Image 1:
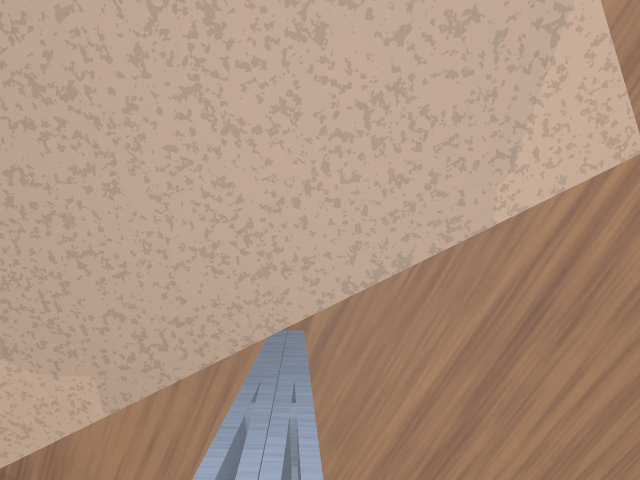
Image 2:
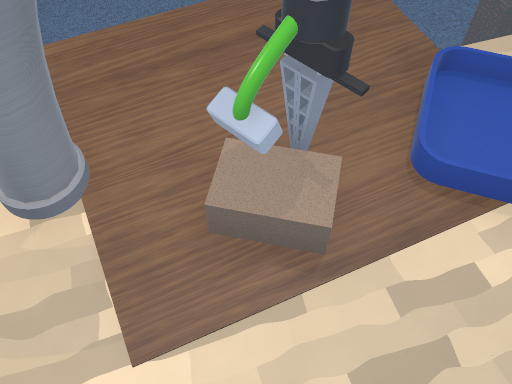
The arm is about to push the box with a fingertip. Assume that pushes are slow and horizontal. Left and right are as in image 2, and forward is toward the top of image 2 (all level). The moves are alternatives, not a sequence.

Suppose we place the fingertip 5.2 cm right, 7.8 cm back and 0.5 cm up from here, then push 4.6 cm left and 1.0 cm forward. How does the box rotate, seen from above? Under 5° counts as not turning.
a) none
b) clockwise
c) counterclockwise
a

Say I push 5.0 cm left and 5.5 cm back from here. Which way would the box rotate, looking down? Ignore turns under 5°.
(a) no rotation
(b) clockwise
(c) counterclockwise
c

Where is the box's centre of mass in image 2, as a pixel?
[274, 195]

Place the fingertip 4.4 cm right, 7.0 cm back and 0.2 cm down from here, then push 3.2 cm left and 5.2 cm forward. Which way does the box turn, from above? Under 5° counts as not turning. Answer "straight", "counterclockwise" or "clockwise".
counterclockwise

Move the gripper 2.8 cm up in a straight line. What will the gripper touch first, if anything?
Nothing

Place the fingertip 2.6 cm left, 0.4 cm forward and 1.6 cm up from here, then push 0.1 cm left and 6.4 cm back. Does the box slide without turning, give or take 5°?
Yes.

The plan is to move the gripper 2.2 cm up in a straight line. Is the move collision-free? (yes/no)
yes

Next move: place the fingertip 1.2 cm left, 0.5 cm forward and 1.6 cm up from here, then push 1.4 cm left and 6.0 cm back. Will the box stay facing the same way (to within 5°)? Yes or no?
Yes

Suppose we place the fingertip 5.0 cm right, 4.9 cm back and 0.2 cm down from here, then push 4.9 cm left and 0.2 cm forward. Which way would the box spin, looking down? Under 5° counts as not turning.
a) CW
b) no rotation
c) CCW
c

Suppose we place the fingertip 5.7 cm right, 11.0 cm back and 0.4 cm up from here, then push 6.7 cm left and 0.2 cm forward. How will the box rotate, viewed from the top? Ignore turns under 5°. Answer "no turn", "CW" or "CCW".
CW
